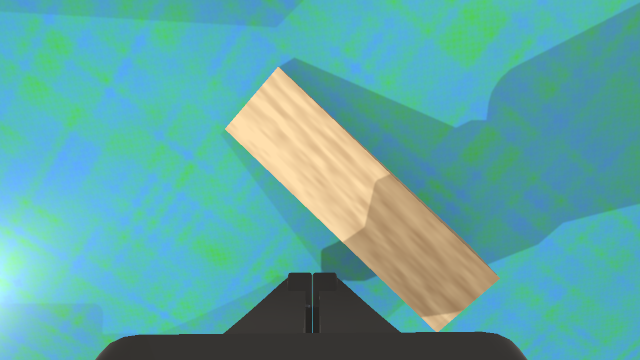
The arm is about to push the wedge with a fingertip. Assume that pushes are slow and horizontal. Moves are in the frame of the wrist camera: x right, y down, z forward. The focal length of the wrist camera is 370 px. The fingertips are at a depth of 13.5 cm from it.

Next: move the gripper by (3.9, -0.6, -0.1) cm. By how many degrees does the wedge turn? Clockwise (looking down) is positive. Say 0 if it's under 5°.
-25
